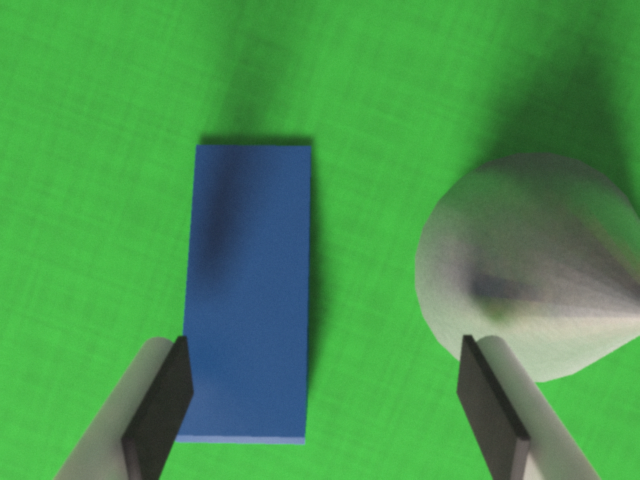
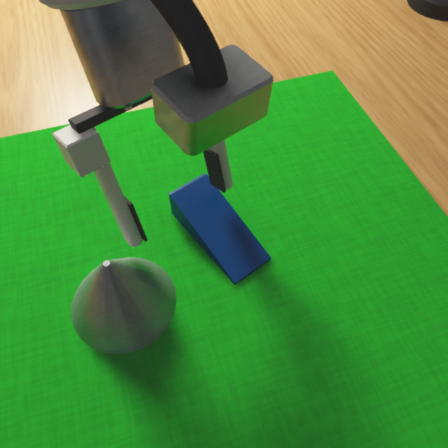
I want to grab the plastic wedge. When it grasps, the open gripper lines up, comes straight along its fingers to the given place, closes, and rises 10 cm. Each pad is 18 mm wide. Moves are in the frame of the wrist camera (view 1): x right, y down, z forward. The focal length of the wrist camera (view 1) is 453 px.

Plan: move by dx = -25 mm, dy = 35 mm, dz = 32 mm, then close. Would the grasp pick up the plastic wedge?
No

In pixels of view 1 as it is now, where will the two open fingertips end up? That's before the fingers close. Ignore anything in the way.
(143, 444) and (353, 444)

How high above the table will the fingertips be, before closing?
8 mm

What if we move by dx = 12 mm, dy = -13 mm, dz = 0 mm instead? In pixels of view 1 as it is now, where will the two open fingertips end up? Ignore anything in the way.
(236, 315) and (504, 314)

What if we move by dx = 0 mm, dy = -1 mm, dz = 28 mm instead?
(216, 336) and (431, 336)

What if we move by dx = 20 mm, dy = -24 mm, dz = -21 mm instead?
(255, 280) and (583, 278)

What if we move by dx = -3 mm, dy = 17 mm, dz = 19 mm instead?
(198, 402) and (427, 401)

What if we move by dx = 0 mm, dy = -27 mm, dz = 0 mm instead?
(190, 258) and (458, 257)
